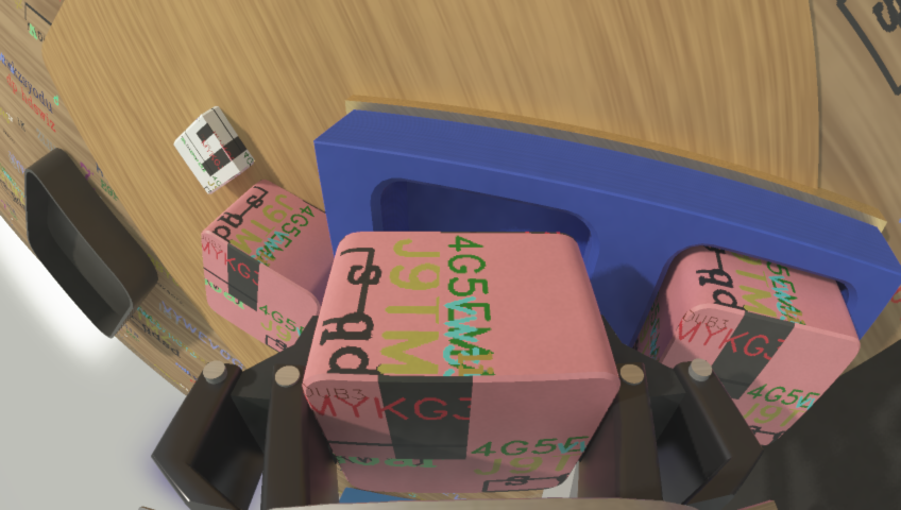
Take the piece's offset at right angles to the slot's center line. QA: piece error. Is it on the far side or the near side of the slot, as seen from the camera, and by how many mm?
Near side, 6 mm
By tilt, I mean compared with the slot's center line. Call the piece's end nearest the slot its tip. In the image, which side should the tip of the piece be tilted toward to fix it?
Right
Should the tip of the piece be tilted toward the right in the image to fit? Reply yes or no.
yes
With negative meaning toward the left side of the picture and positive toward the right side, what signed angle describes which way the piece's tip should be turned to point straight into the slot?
+18°
